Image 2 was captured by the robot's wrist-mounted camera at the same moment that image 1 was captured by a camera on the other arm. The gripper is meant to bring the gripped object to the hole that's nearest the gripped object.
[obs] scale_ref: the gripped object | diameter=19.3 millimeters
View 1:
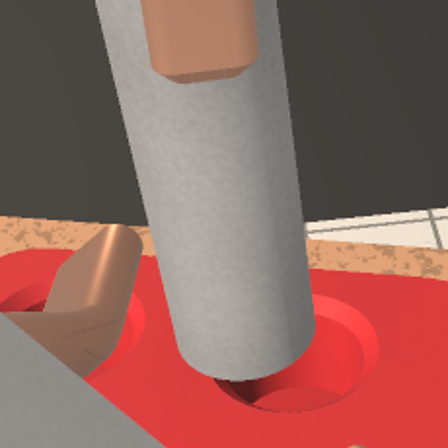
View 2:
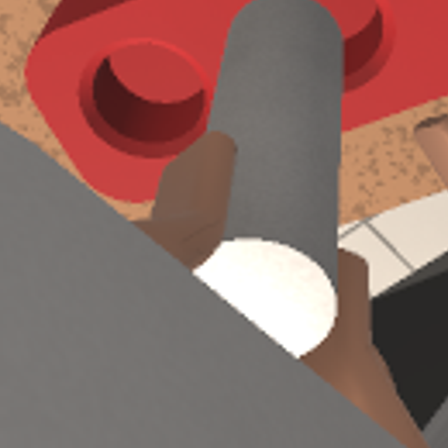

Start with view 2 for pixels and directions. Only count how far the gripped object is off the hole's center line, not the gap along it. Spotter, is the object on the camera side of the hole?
No
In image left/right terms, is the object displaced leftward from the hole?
Yes
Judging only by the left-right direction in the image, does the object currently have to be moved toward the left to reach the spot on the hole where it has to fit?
No
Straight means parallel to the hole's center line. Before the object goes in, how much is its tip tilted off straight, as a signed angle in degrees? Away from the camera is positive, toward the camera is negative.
-2°
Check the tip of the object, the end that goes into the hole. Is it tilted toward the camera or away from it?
Toward the camera
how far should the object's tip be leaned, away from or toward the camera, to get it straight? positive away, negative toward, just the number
+2°
